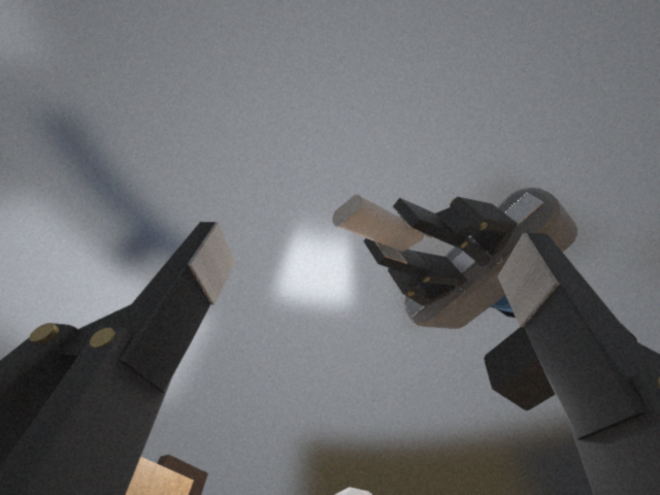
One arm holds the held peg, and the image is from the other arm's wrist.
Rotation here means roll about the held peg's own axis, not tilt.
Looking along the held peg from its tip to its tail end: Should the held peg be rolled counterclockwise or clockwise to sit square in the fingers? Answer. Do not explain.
Counterclockwise
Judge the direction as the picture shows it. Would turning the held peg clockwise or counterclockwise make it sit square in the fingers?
Counterclockwise
